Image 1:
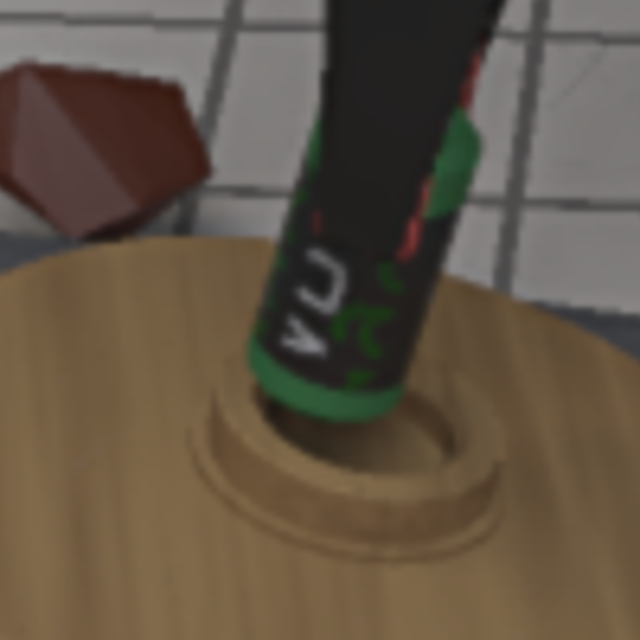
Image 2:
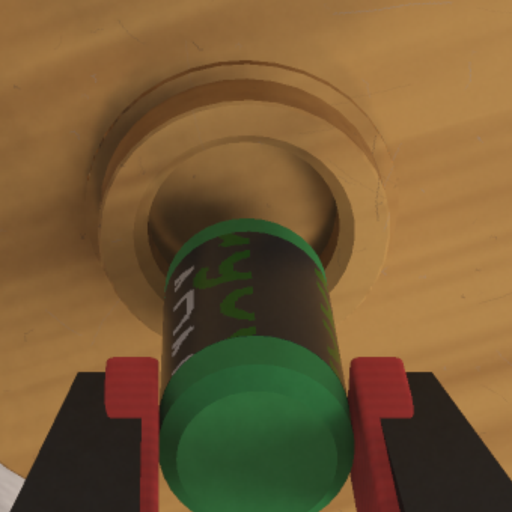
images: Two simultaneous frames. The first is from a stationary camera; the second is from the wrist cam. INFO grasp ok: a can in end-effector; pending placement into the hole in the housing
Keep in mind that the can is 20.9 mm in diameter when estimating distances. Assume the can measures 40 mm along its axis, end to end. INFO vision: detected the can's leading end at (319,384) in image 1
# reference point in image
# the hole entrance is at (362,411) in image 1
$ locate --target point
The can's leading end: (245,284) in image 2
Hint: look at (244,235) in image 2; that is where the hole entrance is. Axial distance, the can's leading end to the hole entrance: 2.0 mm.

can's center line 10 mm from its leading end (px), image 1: (340,318)
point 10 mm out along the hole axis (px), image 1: (379,345)
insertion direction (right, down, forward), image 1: [-0.21, 0.70, 0.68]
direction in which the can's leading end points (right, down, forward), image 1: [-0.26, 0.69, 0.67]
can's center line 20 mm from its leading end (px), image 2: (250,363)
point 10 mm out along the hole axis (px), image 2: (247,274)
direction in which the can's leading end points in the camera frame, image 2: [0.02, -0.37, 0.93]
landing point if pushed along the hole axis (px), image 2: (244,276)
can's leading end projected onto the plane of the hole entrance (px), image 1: (316,397)
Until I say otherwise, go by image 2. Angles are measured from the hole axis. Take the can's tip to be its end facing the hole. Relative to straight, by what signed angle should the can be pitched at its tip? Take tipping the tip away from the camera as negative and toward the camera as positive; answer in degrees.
+3°
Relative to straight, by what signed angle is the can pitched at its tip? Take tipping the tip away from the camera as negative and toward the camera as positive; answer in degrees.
-3°
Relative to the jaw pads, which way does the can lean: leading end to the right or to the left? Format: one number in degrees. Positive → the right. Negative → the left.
1
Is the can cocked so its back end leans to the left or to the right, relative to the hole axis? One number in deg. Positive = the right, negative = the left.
-1
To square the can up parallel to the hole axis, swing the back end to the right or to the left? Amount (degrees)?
right, 1 degree
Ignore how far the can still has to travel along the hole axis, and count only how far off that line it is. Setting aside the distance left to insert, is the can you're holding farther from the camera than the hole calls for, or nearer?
Farther
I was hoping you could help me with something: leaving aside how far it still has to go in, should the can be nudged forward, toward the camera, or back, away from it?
forward
